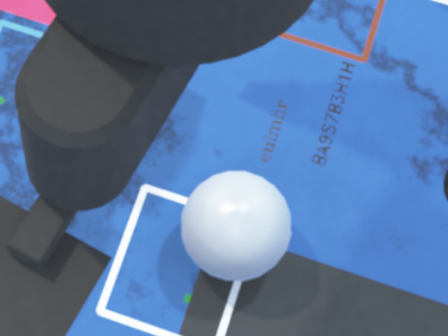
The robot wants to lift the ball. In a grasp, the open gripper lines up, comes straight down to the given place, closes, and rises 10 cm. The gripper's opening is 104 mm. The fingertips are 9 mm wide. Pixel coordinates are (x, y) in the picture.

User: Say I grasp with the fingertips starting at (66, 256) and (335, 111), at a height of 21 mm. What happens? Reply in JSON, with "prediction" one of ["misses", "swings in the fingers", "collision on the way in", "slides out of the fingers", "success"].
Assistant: {"prediction": "slides out of the fingers"}
